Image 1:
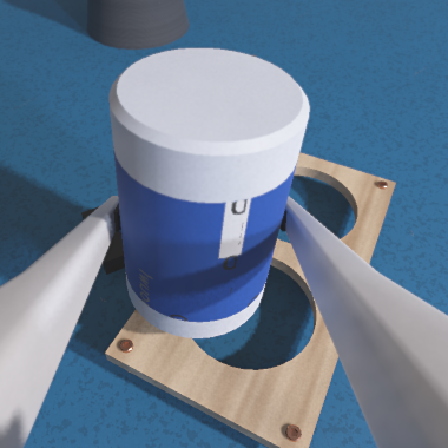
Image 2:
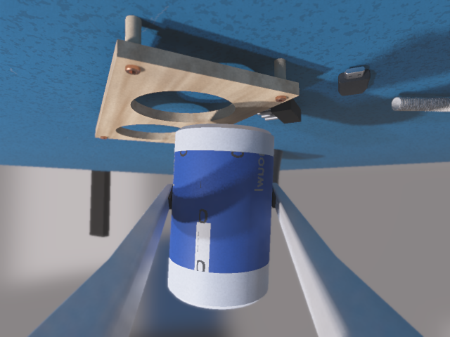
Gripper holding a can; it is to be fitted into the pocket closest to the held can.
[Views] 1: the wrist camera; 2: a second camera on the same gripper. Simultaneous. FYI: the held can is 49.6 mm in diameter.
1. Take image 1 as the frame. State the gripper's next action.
Swing the can's rear end 2.9 degrees left and 3.3 degrees toward the camera, pivoting on its leading end. Shift the can 21 mm right and 2 mm toward the camera. Then push it straight in.
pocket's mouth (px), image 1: [248, 305]
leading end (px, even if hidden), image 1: [195, 280]
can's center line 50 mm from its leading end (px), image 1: [203, 175]
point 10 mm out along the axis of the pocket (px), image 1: [251, 290]
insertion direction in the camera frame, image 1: [0.00, 0.68, 0.73]
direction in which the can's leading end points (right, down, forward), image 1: [-0.06, 0.72, 0.70]
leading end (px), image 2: [225, 132]
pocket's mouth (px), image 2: [184, 109]
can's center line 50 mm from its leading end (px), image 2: [220, 230]
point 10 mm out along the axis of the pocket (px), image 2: [184, 129]
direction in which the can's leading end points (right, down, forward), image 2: [0.05, -1.00, 0.03]
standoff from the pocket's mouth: 11 mm
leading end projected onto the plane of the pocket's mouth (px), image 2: [224, 111]
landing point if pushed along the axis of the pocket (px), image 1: [195, 296]

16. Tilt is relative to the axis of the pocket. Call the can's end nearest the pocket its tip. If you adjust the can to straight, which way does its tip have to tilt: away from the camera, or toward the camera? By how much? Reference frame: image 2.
Away from the camera, 3.2 degrees

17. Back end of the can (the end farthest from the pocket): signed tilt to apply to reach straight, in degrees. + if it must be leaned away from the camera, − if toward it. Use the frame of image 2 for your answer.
-3.2°
